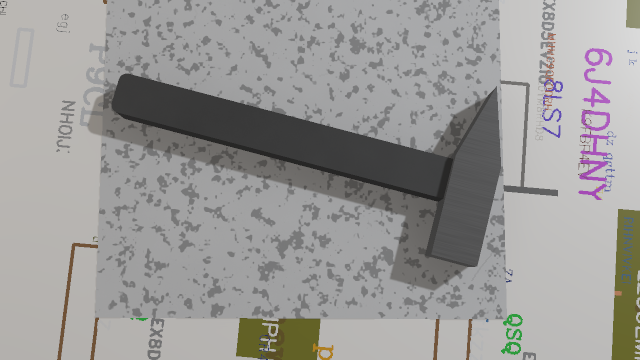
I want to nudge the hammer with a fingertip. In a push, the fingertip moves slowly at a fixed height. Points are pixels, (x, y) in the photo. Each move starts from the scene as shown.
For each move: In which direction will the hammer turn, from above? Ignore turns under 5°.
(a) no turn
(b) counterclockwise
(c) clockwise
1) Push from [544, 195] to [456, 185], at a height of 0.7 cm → a
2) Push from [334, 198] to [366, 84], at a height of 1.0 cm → c
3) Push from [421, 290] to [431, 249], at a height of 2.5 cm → a
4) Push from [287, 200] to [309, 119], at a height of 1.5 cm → c
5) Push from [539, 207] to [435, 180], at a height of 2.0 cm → a
